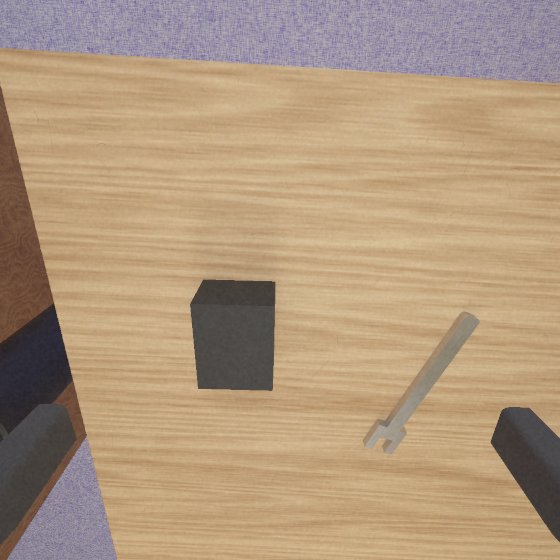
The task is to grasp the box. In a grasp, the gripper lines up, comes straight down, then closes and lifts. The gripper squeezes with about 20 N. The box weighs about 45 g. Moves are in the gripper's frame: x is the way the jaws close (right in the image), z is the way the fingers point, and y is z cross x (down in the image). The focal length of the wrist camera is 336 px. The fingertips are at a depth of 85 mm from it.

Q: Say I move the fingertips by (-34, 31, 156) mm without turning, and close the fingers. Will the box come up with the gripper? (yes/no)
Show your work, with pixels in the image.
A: Open fingertips: (161, 281) and (310, 282)
Their height above the table: 26 mm
Way in: clear.
Between the pads: nothing. They close 3 mm to the side of it.
Answer: no
